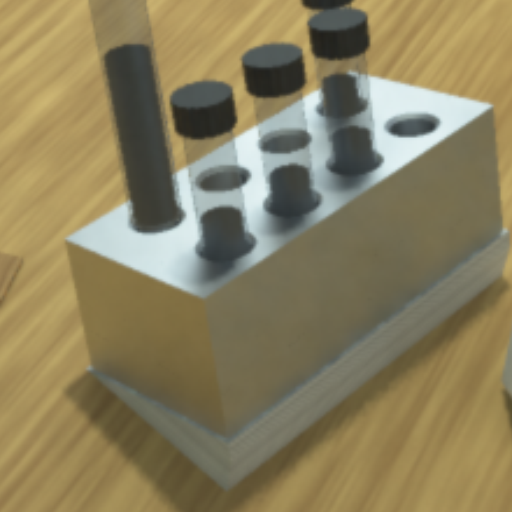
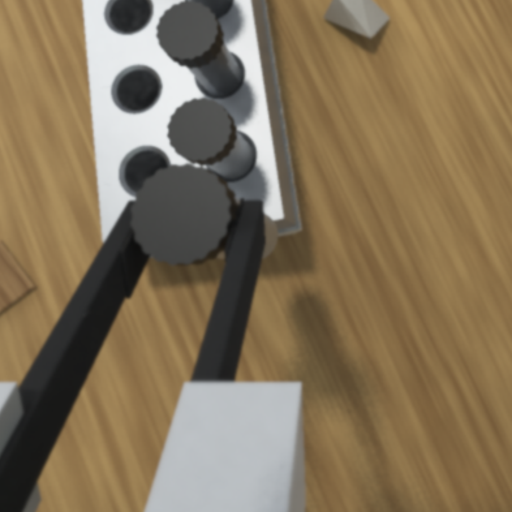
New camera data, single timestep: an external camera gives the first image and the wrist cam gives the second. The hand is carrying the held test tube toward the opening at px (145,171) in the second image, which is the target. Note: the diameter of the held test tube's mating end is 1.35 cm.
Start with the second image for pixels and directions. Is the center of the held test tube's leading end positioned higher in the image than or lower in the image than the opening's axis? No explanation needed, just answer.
lower
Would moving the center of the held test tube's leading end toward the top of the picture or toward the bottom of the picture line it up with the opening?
up
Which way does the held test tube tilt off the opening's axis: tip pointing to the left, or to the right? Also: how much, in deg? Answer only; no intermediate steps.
0°
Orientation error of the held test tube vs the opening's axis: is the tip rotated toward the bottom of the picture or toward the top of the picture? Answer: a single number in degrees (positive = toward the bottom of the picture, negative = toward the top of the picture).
0
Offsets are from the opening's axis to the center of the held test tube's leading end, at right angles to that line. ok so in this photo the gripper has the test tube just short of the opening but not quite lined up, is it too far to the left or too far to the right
too far to the right
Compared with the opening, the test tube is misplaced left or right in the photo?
Right
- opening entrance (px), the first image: [156, 218]
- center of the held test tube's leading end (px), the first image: [156, 218]
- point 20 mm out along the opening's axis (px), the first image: [145, 157]
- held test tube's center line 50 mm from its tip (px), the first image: [123, 37]
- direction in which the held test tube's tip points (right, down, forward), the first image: [0.18, 0.91, 0.36]
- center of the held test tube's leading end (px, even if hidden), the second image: [254, 235]
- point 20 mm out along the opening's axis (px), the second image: [124, 162]
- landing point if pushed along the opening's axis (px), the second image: [265, 239]
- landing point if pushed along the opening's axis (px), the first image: [171, 300]
